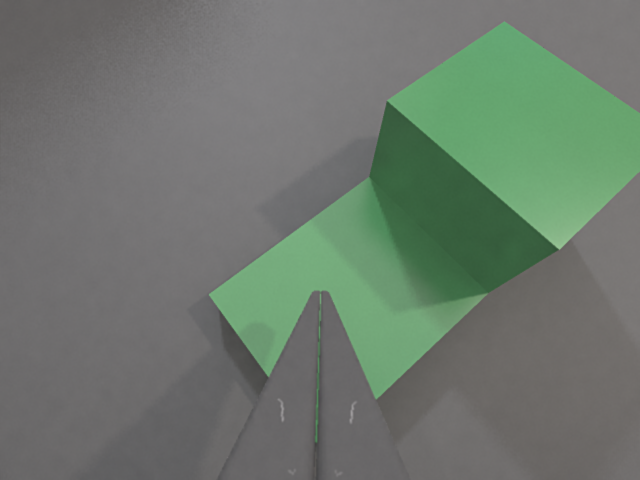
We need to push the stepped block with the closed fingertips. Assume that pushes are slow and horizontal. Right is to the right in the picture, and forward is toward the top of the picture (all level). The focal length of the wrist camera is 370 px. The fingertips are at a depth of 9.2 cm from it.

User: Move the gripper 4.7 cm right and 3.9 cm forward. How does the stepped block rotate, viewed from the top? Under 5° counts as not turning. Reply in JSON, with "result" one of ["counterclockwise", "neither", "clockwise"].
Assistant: {"result": "neither"}
